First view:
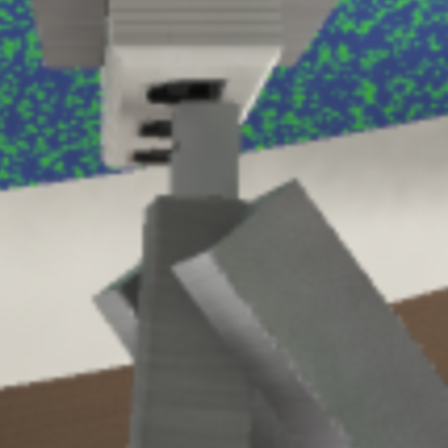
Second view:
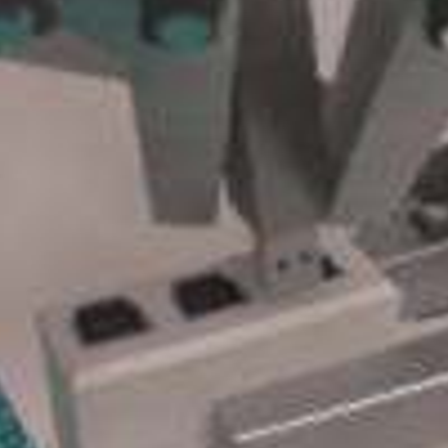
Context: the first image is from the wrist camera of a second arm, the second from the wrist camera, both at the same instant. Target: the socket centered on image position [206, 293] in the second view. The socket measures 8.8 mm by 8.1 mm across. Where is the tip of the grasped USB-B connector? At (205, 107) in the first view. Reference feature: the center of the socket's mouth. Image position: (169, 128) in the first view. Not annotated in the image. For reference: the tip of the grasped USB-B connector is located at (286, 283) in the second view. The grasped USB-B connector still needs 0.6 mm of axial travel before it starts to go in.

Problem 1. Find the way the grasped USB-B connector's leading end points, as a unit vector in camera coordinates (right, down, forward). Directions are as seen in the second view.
[0.17, 0.87, 0.46]
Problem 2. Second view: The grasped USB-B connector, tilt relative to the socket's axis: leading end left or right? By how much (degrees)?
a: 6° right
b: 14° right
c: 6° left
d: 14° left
a
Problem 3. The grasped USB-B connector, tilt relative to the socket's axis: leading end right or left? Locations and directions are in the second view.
right
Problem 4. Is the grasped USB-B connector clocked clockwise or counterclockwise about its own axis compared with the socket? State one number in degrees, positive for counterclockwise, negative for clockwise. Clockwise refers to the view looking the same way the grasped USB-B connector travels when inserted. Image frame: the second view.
-3
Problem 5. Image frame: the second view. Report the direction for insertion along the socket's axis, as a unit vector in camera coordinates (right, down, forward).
[0.07, 0.87, 0.50]
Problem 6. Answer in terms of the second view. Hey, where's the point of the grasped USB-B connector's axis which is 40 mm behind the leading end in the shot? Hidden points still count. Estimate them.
(255, 17)
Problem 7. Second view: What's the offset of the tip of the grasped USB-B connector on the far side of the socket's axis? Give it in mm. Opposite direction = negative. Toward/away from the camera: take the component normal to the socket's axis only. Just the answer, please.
1.5
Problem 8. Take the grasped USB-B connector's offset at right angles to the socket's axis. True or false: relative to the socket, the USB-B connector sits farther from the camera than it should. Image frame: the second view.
True
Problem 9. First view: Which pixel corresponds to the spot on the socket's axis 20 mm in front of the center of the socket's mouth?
(173, 275)
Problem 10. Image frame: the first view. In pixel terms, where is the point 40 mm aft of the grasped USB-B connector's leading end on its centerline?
(188, 433)
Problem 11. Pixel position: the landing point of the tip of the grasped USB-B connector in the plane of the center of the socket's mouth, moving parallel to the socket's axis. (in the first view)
(205, 103)
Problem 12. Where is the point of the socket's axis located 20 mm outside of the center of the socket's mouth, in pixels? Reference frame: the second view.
(202, 170)
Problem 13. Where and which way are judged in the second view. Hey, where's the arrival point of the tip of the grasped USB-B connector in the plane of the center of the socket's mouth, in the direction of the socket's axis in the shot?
(286, 286)
